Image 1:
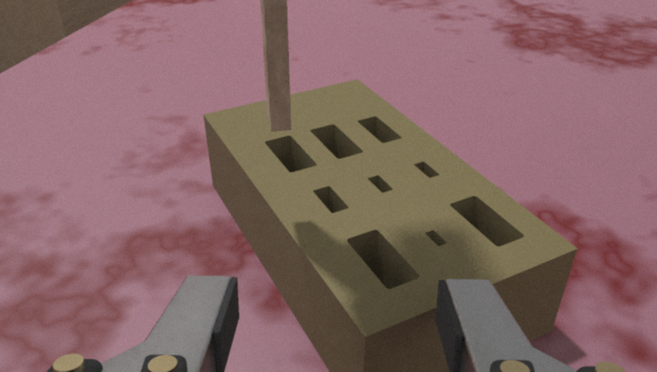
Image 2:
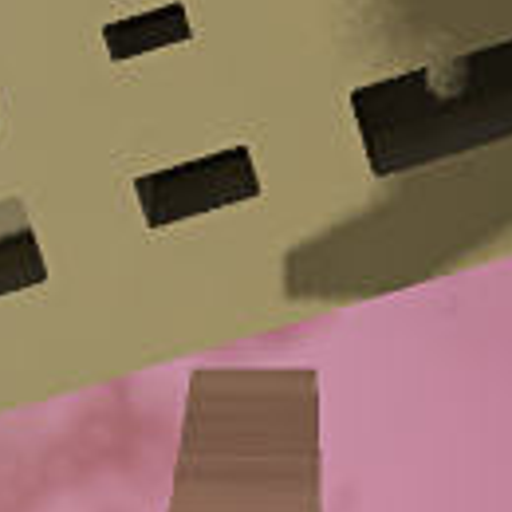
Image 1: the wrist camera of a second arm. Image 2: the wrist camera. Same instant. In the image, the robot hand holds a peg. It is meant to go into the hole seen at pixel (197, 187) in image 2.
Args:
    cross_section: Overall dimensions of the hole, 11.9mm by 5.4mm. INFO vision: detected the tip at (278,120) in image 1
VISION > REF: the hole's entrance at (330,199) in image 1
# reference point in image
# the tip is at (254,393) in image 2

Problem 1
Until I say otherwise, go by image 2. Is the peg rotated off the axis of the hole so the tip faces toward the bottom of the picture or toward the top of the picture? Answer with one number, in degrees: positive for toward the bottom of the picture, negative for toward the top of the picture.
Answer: 0.5
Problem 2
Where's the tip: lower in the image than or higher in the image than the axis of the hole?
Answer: lower
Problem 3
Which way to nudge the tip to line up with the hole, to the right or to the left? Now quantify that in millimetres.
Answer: left, 5.4 mm
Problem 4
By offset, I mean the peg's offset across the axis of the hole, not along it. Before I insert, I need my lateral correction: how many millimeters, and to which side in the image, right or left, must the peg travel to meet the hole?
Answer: 5.4 mm, left
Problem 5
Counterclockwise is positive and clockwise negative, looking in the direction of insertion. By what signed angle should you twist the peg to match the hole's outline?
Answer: +17.6°
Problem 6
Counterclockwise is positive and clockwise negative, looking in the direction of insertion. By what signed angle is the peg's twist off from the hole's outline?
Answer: -17.6°
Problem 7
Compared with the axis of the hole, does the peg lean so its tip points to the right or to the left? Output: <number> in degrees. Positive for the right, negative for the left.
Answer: 1.5
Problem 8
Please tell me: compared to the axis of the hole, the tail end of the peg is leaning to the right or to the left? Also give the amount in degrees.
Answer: left, 1.5°
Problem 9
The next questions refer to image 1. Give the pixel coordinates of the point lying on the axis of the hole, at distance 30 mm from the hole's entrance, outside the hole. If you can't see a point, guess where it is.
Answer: (330,101)
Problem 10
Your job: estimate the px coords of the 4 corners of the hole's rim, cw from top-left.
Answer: (312,190), (329,185), (349,207), (331,213)
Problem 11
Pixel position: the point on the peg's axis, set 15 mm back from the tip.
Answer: (276,60)
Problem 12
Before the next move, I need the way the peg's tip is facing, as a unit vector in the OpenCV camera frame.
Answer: [0.00, 0.83, 0.55]
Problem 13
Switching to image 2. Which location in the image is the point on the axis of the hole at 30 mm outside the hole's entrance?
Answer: (193,247)
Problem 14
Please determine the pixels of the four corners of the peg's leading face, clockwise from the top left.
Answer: (191,366), (317,367), (316,419), (192,418)
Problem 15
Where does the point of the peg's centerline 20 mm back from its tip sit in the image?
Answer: (250,452)
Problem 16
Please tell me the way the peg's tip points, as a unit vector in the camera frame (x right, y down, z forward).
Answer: [0.02, -0.26, 0.96]
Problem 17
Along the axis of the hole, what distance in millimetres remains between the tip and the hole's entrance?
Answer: 29.0 mm
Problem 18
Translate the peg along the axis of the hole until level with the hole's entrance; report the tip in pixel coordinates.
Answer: (251,319)
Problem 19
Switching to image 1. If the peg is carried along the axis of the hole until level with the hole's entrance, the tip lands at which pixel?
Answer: (284,216)
